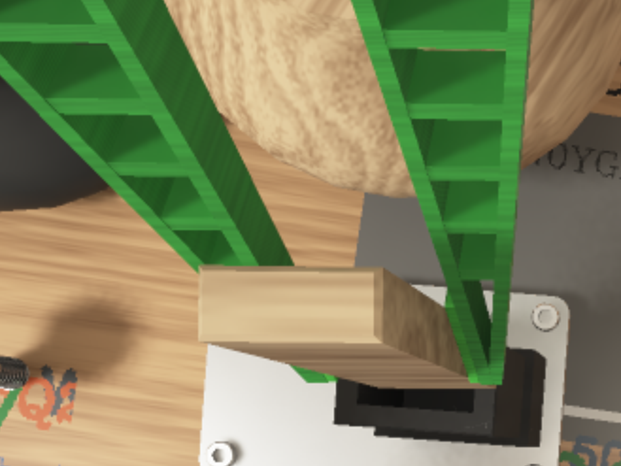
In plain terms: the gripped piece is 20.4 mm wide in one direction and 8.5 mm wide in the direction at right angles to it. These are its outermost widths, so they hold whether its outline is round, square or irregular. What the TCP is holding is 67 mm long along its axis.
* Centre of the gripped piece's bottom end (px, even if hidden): [440, 365]
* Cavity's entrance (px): [417, 383]
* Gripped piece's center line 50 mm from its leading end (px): [340, 324]
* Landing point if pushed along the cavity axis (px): [451, 368]
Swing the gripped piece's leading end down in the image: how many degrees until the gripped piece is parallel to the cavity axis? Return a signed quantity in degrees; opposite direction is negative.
-1
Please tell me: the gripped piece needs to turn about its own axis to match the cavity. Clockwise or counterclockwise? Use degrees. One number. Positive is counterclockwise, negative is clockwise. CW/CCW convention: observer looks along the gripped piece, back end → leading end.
-4
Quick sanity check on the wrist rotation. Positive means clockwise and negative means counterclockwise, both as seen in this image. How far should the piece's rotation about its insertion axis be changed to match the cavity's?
4°
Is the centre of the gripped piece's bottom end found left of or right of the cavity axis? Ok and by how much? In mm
Right, 6.3 mm
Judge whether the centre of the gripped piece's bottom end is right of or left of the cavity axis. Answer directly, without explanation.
Right
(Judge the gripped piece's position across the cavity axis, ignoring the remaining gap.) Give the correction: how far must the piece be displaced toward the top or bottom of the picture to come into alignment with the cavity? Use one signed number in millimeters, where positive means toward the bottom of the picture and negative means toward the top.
+2.7 mm
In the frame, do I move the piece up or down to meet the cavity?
down
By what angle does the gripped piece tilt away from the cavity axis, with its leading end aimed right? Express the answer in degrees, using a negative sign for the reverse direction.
2
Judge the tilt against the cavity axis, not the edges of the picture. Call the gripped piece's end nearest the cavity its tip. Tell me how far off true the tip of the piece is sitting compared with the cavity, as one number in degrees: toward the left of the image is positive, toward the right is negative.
-2°
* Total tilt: 2°
